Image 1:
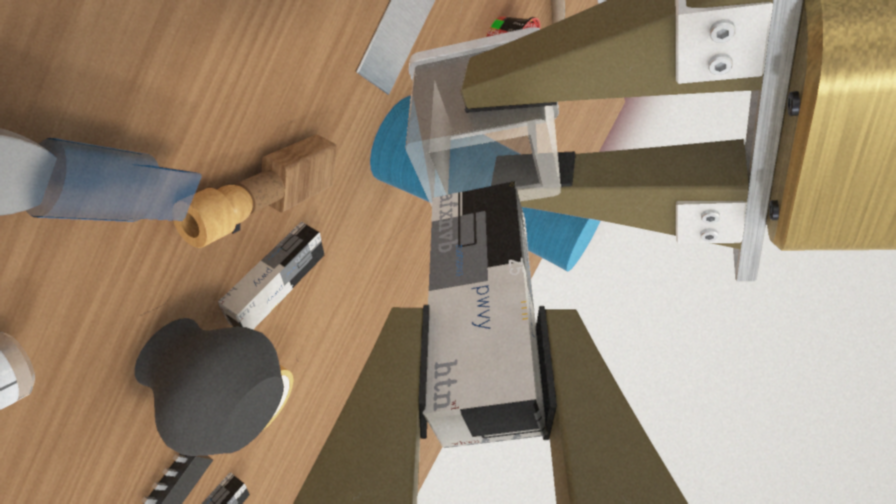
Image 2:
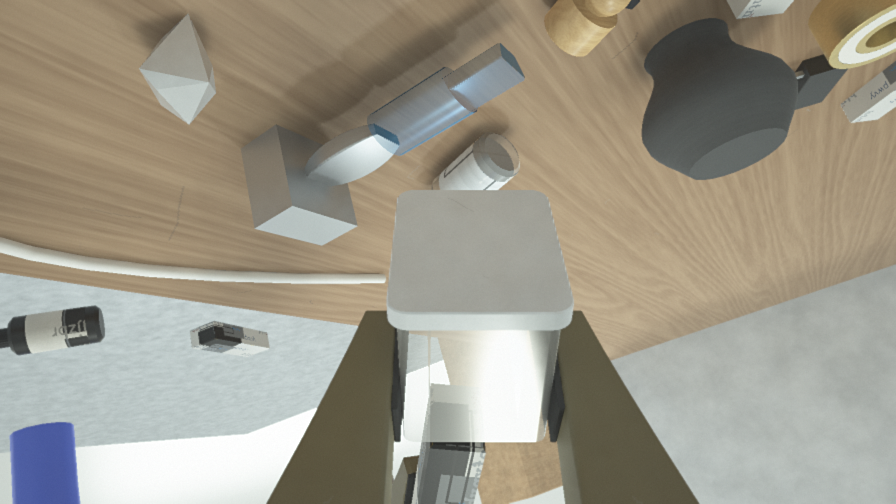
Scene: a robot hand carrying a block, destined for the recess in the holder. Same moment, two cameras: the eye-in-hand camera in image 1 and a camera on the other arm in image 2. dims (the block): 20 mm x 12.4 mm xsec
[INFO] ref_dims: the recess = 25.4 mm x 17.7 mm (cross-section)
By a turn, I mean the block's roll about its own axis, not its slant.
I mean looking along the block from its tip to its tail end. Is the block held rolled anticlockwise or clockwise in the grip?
clockwise
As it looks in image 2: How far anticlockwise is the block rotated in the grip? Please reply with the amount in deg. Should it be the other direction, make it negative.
-15
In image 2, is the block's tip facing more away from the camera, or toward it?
toward
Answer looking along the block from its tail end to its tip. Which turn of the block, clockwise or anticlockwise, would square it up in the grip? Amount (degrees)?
clockwise, 15 degrees
